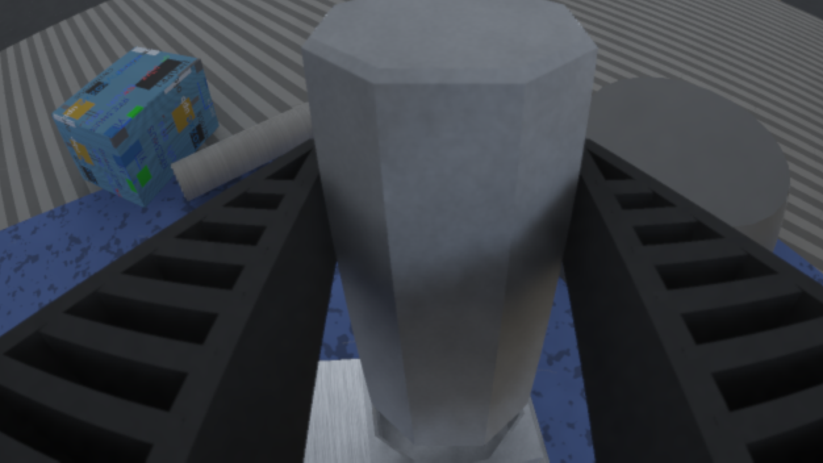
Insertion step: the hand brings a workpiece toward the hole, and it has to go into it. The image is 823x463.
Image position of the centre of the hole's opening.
(445, 399)
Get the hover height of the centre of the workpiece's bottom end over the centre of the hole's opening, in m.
0.0142
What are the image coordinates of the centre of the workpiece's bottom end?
(449, 381)
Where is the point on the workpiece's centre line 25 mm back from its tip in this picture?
(449, 325)
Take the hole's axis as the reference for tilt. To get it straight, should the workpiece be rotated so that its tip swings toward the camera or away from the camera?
Away from the camera
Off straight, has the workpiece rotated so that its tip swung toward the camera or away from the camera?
Toward the camera
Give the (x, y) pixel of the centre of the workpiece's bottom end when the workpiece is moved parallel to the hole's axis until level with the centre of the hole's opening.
(447, 399)
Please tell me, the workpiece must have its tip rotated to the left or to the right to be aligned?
To the left.
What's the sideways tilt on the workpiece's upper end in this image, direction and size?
Left, 3°
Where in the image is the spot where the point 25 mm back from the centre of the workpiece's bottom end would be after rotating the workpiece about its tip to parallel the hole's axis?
(454, 339)
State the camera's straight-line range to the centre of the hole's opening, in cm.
14.2 cm
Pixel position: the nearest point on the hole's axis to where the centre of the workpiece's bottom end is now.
(447, 381)
